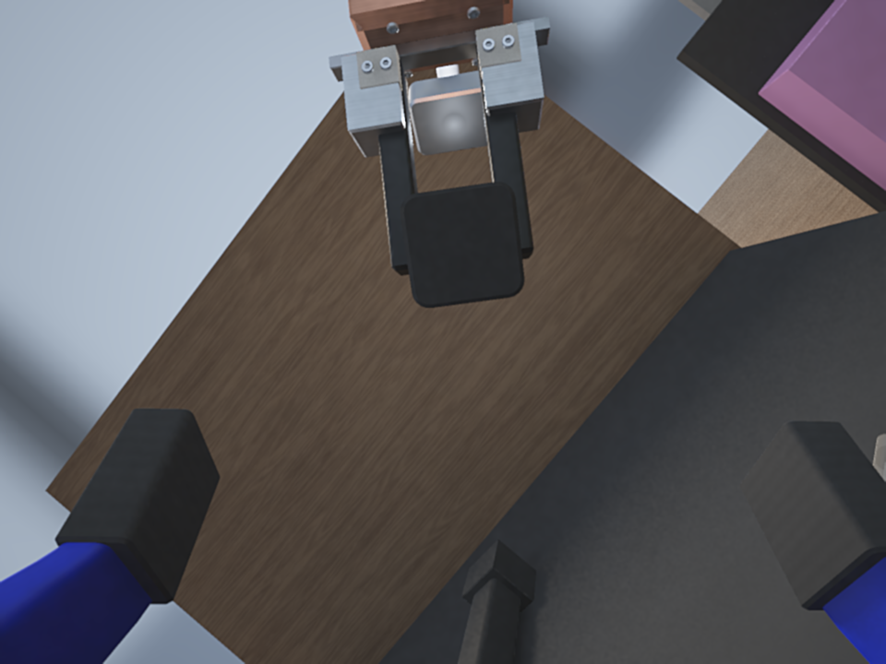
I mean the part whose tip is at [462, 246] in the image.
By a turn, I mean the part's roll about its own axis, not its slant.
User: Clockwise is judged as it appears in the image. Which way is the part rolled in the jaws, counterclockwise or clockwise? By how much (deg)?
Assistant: 0 degrees
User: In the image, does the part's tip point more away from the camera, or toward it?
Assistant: Toward
